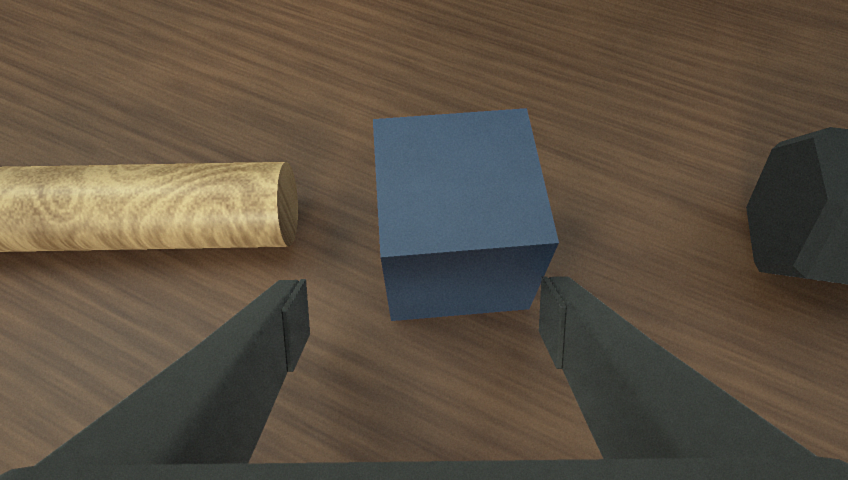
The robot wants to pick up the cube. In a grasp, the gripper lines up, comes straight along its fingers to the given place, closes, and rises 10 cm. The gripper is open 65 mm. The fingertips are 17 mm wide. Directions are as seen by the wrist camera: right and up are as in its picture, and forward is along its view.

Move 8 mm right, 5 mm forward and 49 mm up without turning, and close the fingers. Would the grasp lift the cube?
Yes

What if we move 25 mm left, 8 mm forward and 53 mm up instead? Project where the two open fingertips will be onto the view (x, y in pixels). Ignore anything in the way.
[229, 126] and [448, 123]

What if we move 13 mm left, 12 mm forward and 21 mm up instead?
[272, 233] and [486, 230]
